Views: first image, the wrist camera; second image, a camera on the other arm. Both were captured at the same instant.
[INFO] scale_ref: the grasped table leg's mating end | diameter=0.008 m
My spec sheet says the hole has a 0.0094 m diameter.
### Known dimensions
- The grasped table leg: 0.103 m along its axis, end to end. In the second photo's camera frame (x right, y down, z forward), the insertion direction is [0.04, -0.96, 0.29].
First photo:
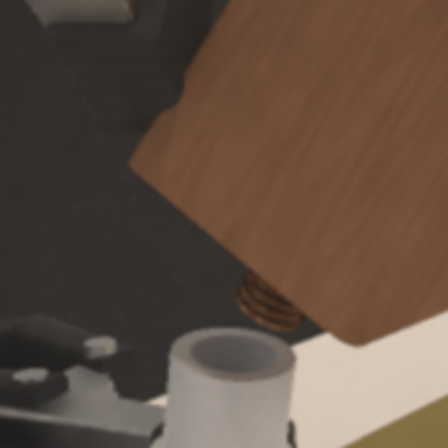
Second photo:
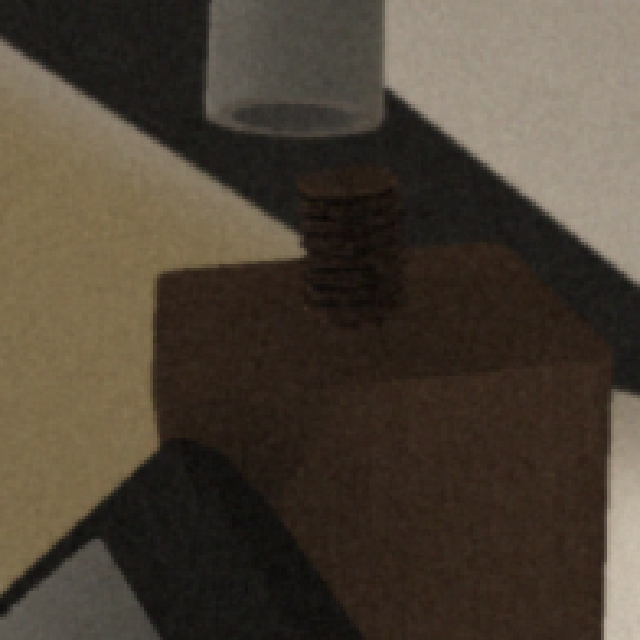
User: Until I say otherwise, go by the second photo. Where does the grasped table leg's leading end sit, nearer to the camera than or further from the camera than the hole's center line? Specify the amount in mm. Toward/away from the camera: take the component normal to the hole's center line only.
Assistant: further, 1 mm
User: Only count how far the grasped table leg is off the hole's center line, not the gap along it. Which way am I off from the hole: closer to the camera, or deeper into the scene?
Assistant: Deeper into the scene.
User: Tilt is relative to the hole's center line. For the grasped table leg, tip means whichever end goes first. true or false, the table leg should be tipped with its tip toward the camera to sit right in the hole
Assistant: false
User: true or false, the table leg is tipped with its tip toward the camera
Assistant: true
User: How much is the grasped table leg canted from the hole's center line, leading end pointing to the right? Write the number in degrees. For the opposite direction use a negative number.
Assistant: -5
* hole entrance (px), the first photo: [234, 353]
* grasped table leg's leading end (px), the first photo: [266, 310]
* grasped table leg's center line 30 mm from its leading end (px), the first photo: [407, 78]
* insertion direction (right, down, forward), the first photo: [-0.15, 0.94, 0.30]
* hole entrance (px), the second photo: [294, 118]
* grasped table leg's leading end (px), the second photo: [347, 176]
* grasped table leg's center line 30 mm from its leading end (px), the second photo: [370, 563]
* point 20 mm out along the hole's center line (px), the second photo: [284, 399]
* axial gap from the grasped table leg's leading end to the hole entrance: 4 mm
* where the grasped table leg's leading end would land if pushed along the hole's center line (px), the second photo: [348, 123]
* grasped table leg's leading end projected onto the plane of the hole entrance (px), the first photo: [263, 343]
